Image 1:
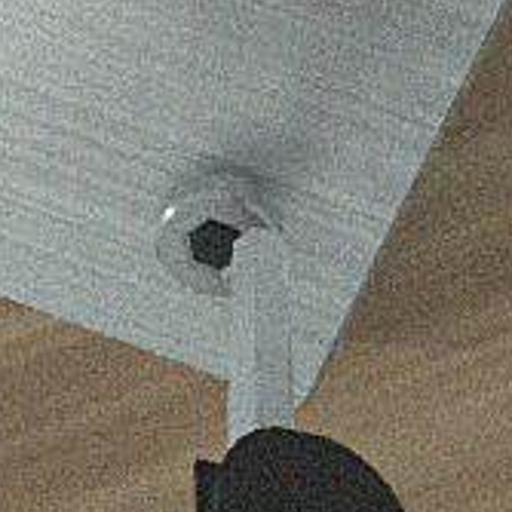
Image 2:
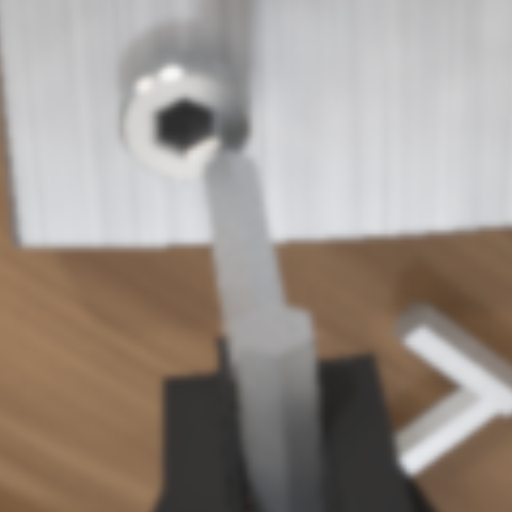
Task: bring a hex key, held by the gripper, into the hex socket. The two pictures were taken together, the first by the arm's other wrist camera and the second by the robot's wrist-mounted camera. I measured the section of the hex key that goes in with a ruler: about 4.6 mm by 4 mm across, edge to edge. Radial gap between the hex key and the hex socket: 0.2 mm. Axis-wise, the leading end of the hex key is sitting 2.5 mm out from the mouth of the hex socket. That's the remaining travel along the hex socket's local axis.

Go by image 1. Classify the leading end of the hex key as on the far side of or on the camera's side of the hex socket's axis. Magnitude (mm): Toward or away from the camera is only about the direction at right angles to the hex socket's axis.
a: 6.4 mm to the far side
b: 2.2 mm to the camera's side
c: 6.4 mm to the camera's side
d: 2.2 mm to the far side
b
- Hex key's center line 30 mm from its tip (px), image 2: (275, 433)
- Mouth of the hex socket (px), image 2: (185, 128)
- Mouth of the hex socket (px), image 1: (216, 248)
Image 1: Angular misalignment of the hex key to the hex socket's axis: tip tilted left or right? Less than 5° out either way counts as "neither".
neither
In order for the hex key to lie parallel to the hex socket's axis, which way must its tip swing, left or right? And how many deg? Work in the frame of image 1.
Right, 1°
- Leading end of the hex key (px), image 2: (229, 172)
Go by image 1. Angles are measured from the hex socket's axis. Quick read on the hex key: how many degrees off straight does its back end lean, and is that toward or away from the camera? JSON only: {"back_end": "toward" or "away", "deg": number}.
{"back_end": "toward", "deg": 4}
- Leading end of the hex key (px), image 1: (260, 250)
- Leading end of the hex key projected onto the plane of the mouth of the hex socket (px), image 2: (229, 155)
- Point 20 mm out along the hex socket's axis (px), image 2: (181, 283)
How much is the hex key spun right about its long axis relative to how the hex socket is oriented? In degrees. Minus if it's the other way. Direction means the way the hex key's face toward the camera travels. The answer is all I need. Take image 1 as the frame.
-2
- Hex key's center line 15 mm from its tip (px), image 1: (261, 388)
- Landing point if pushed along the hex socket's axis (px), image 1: (261, 228)
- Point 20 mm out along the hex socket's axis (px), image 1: (201, 453)
